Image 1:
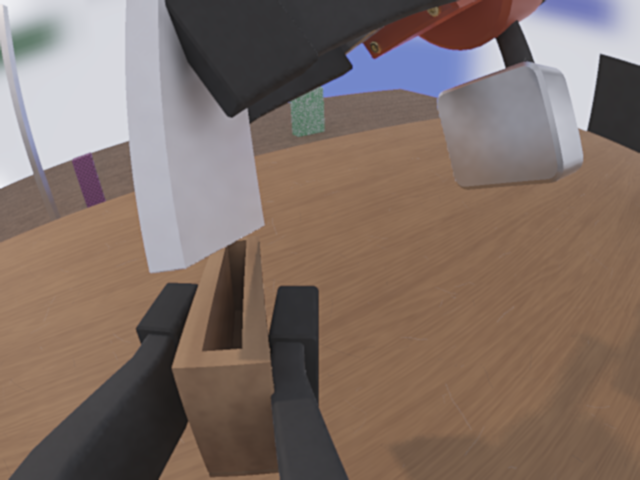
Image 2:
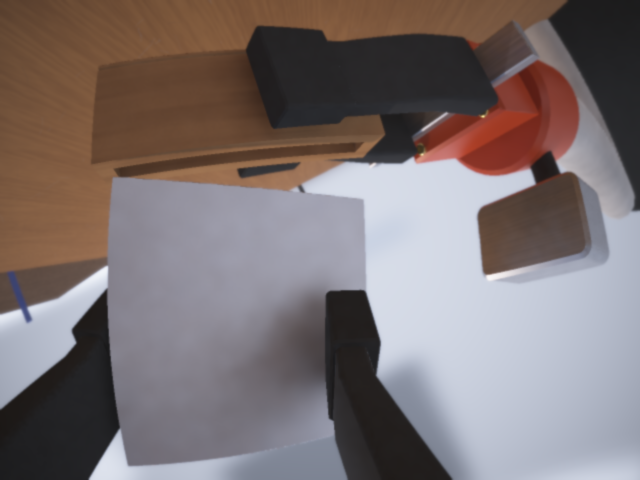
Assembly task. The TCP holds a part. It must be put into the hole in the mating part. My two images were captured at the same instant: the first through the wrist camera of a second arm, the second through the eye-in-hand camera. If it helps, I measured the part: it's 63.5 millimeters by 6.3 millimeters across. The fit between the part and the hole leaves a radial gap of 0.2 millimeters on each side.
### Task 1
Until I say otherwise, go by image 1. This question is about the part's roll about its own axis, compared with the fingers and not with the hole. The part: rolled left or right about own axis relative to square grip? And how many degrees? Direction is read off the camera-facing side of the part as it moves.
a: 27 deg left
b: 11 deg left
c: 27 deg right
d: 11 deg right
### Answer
a
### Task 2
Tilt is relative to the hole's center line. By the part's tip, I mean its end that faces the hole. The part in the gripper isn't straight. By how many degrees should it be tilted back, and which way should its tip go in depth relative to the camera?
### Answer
10°, tip away from the camera
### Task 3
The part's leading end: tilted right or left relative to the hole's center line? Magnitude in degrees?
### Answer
right, 4 deg
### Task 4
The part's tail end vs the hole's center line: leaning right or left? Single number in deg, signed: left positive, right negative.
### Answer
4
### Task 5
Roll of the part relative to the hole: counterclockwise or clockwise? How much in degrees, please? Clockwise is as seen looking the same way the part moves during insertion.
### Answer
clockwise, 11 deg
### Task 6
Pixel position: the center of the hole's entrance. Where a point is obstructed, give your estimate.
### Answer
[231, 276]
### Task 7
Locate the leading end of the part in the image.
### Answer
[227, 241]
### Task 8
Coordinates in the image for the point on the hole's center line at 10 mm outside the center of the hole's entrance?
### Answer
[226, 236]
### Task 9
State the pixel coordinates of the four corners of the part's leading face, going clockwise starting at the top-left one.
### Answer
[150, 273], [246, 228], [264, 225], [185, 269]
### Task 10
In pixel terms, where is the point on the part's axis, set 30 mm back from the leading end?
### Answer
[208, 116]
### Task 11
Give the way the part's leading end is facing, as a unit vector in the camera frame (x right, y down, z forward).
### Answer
[0.15, 0.98, 0.13]
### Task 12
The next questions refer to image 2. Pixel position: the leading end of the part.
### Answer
[247, 190]
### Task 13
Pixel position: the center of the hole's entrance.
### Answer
[243, 156]
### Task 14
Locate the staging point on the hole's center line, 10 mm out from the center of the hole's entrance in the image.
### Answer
[249, 194]
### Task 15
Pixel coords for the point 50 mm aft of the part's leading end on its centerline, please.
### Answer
[251, 397]
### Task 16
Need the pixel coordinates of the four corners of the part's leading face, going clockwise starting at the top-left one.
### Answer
[112, 176], [364, 198], [351, 203], [115, 183]
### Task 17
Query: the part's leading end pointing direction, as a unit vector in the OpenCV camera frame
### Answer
[-0.02, -0.99, 0.10]
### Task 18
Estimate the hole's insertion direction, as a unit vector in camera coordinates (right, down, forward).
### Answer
[-0.20, -0.97, 0.14]
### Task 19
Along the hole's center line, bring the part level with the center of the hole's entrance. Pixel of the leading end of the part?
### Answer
[242, 156]
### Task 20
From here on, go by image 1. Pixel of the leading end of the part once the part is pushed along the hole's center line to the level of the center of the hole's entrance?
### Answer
[231, 276]
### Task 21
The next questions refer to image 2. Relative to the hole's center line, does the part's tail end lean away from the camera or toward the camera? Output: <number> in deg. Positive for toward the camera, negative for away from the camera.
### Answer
-4
